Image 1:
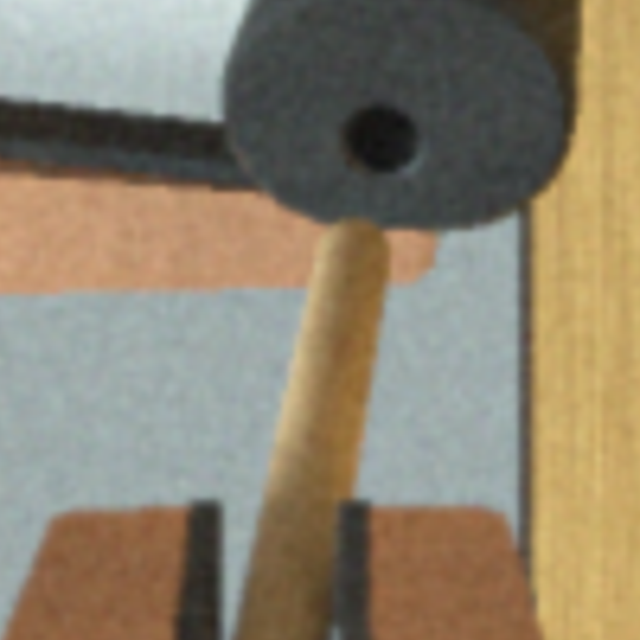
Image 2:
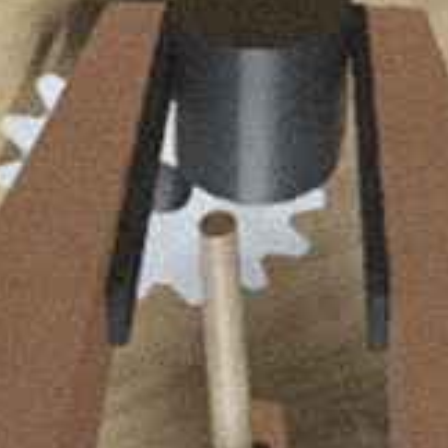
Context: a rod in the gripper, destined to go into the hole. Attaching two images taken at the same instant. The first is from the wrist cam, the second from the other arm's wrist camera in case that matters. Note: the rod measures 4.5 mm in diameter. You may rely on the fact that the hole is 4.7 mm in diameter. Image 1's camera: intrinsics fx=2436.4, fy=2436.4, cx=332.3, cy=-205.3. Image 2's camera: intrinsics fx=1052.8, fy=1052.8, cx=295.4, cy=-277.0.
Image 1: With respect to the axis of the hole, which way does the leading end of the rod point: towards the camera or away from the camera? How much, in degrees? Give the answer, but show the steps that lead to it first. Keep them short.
If it were straight, the rod would be seen about 30° from end-on
It's seen about 26° from end-on
Its tail end leans 30 - 26 = 4° towards the camera, so its leading end points away from the camera
Final answer: Away, 4°
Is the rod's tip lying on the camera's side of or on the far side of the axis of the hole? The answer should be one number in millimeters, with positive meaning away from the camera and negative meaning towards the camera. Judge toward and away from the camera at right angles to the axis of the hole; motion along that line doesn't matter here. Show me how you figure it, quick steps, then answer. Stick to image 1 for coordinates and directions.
Image 1: leading end at (355, 253), hole at (382, 143)
Image 2: leading end at (217, 223), hole at (241, 143)
Let g be the gap along the axis, d the offset away from image 1's camera, and s the offset to the right in image 1
s ≈ -0.2 mm
In image 1 it looks 6.8 mm out along the axis: 0.47 g + 0.88 d = 6.8
In image 2 it looks 8.2 mm out along the axis: 0.82 g + 0.01 d - 0.57 s = 8.2
Solving: g = 9.8 mm, d = 2.5 mm
Final answer: 2.5
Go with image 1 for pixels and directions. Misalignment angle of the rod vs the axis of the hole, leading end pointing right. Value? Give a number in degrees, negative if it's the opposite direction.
-1
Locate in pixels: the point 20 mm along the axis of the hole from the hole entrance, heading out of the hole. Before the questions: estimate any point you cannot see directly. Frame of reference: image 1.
(347, 307)
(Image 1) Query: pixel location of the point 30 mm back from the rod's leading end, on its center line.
(303, 524)
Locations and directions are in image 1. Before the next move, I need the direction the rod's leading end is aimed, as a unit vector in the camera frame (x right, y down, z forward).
[0.09, -0.26, 0.96]
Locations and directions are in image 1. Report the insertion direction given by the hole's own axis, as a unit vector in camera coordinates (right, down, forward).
[0.12, -0.33, 0.94]
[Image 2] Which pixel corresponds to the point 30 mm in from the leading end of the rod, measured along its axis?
(232, 442)
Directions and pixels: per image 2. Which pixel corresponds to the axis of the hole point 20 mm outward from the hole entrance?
(238, 299)
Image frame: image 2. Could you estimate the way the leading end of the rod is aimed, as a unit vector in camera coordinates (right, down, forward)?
[-0.04, -0.97, -0.24]
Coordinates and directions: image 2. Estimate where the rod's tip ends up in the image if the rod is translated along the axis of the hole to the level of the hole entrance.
(218, 144)
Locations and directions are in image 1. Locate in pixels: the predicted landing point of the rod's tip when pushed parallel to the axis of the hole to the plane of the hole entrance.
(371, 176)
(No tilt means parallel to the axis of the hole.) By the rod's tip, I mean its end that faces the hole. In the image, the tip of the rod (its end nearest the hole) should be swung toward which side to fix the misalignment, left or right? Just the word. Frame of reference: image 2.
right
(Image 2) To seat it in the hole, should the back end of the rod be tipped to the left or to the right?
left
